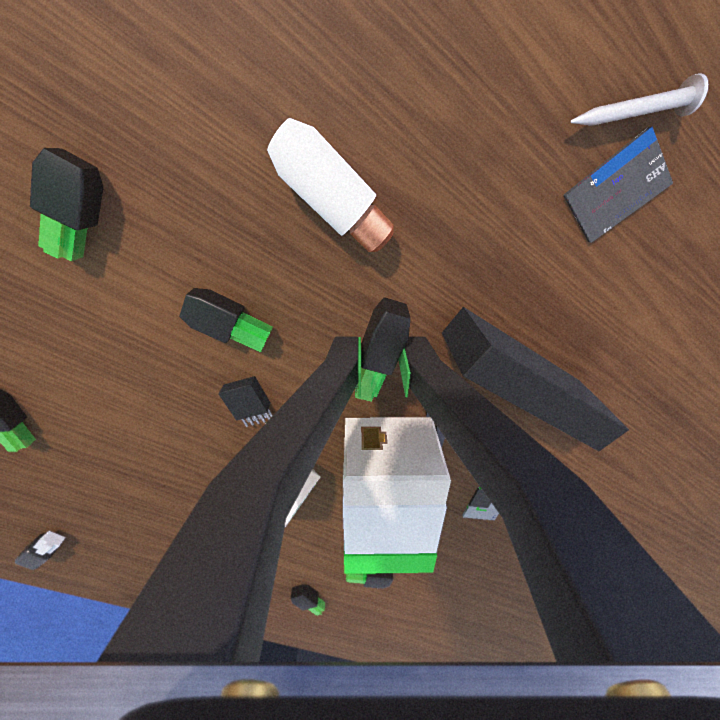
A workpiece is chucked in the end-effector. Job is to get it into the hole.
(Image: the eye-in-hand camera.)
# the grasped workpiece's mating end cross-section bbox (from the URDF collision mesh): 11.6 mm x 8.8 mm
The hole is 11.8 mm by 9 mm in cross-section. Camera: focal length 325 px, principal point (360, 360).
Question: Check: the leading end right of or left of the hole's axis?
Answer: Left
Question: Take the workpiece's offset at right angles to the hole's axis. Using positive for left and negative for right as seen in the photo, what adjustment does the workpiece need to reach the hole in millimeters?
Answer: -3.9 mm
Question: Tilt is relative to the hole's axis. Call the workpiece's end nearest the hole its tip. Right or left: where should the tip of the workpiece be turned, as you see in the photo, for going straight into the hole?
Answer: right
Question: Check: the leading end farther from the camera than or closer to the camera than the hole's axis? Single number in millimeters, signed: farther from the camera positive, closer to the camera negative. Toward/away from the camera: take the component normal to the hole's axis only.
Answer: +0.6
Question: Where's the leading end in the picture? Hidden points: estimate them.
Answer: (362, 390)
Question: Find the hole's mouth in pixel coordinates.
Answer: (371, 437)
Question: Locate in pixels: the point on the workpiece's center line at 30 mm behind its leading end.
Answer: (389, 325)
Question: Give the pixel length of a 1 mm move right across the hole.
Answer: 2.3
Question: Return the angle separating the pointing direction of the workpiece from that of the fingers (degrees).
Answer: 88 degrees
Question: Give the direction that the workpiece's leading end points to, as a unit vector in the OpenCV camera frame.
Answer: [-0.30, 0.80, 0.53]
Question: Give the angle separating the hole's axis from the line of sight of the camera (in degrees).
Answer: 45 degrees
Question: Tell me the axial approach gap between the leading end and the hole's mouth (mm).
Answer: 25.1 mm
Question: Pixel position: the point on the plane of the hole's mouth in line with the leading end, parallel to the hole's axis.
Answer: (362, 436)
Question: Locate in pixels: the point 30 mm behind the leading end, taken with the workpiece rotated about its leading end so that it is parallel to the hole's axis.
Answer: (363, 321)
